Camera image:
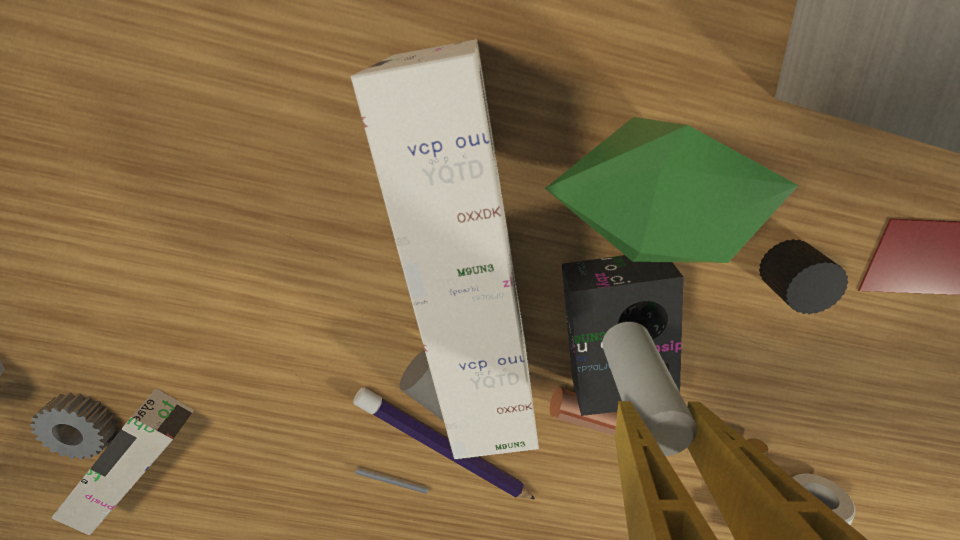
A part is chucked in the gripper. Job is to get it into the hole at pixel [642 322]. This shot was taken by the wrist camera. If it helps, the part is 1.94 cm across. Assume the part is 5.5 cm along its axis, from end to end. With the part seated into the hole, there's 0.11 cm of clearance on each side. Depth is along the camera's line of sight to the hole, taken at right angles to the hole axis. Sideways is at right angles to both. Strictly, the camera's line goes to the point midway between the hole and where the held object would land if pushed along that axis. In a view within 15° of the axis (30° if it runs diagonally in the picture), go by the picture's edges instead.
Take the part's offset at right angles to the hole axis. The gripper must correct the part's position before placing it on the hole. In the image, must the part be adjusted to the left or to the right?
To the right
